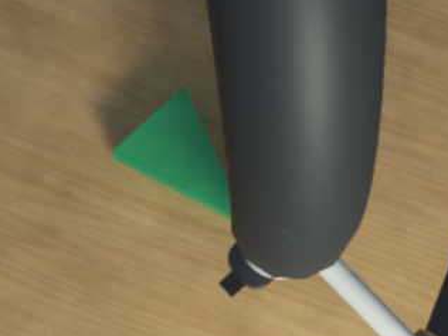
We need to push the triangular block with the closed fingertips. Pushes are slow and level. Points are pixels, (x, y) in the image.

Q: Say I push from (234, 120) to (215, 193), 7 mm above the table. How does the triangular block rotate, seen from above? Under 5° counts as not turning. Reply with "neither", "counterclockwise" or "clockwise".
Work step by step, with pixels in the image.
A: In the image, it goes mostly down.
The center of mass is at (181, 156).
The push's line passes right of the center of mass.
Pushing down, right of the center of mass, turns it clockwise.
Answer: clockwise
